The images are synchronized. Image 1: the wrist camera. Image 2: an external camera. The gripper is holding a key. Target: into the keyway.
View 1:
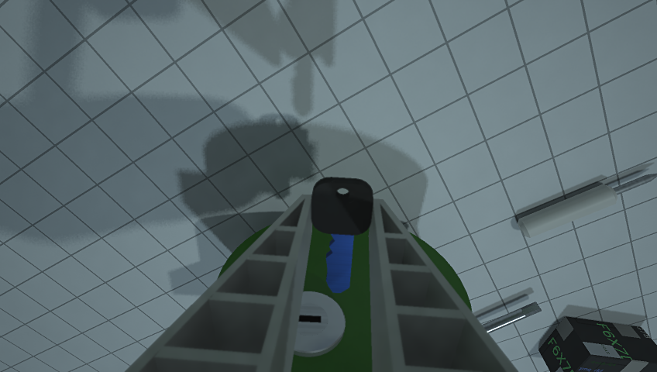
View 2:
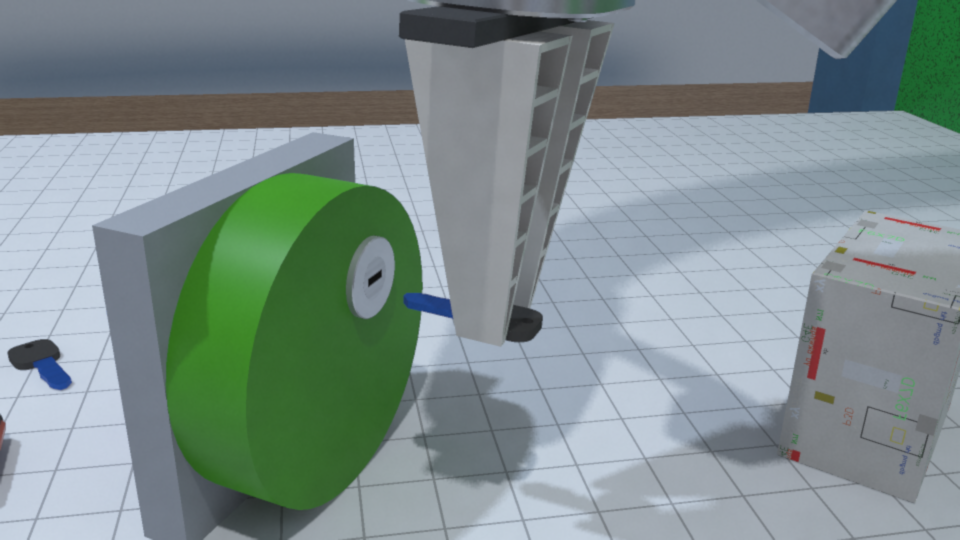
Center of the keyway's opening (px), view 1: (308, 318)
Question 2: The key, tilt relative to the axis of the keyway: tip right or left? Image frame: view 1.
Right
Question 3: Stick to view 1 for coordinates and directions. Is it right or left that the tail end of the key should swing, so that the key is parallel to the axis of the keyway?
Right
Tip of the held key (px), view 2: (405, 297)
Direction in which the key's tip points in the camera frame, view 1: [-0.03, 0.87, 0.49]
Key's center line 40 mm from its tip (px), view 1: (342, 194)
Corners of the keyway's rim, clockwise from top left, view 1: (296, 314), (321, 316), (321, 322), (296, 321)
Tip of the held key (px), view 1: (336, 290)
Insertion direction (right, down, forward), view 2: [-0.92, -0.18, 0.36]
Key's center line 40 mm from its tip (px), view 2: (523, 325)
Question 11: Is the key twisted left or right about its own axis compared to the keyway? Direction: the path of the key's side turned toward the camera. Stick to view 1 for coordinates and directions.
Left
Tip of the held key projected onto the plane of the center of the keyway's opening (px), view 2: (360, 287)
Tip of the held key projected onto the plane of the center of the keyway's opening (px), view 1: (333, 320)
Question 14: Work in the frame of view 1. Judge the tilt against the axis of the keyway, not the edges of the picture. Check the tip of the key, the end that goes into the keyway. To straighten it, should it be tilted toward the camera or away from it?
Away from it
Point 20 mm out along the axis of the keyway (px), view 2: (428, 289)
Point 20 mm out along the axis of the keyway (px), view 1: (311, 281)
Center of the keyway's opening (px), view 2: (374, 278)
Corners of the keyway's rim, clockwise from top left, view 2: (367, 279), (381, 268), (381, 277), (367, 287)
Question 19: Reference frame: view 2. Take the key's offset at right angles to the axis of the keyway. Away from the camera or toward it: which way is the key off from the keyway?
toward
